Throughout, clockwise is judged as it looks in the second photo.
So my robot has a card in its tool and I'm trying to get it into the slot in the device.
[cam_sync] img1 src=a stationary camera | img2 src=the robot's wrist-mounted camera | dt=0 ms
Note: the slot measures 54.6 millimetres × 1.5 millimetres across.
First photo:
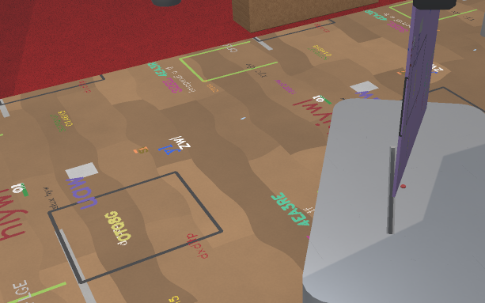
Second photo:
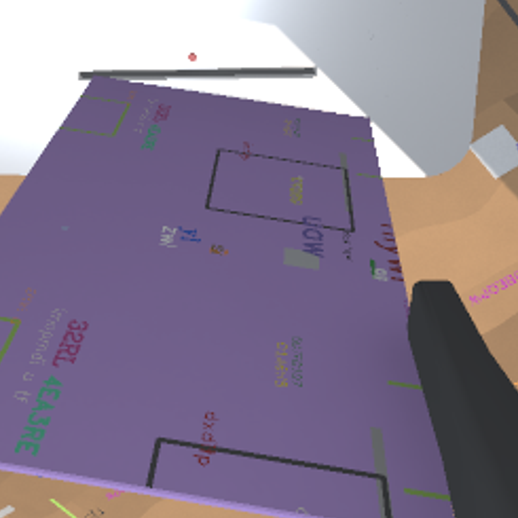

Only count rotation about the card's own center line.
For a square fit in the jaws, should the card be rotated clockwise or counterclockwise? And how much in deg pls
counterclockwise, 8°
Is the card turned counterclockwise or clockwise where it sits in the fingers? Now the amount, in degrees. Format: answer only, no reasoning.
clockwise, 8°
